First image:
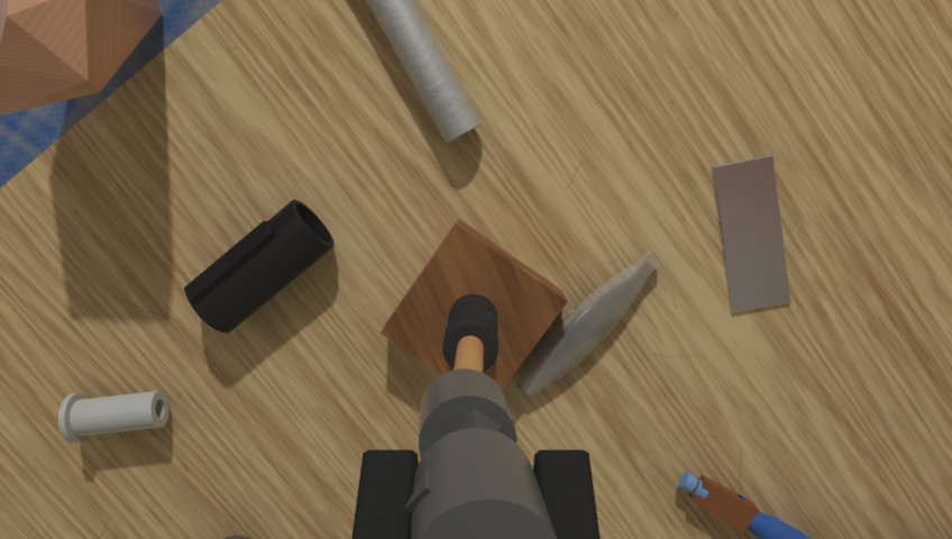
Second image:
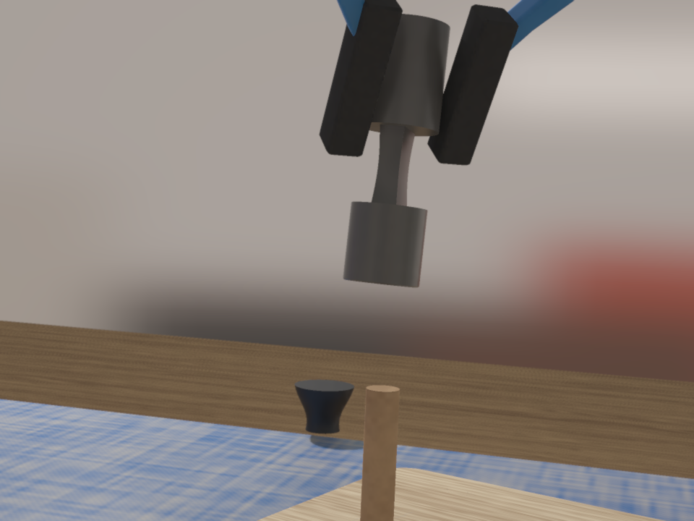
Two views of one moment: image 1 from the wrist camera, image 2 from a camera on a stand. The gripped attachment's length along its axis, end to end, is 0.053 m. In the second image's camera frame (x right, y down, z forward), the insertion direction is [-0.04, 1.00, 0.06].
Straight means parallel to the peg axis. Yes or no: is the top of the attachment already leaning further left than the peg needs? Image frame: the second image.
no
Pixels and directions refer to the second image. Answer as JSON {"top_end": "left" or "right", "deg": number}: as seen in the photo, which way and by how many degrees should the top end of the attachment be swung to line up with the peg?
{"top_end": "left", "deg": 3.7}
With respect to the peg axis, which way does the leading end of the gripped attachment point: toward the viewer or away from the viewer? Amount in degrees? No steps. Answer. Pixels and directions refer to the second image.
Toward, 3.9°
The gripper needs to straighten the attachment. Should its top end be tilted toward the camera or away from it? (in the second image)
toward
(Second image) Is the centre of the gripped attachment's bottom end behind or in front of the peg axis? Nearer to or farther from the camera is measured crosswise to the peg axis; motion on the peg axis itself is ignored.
Behind
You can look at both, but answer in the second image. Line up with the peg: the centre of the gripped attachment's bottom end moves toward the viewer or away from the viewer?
Toward
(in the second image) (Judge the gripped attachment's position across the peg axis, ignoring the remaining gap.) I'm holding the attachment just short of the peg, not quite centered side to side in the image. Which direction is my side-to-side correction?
Rightward.
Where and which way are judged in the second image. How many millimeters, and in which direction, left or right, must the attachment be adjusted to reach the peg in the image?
1 mm, right
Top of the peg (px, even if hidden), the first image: [466, 393]
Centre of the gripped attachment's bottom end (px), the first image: [463, 410]
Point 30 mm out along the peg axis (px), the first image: [460, 454]
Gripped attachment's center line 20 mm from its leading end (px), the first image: [469, 453]
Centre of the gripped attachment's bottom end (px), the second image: [380, 283]
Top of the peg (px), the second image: [382, 388]
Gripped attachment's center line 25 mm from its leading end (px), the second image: [394, 161]
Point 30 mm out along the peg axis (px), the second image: [389, 238]
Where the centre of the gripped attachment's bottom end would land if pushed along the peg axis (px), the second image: [376, 384]
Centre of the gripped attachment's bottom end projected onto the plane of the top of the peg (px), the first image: [467, 373]
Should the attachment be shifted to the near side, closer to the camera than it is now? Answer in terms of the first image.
No
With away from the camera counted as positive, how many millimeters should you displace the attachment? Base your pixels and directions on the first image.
4 mm
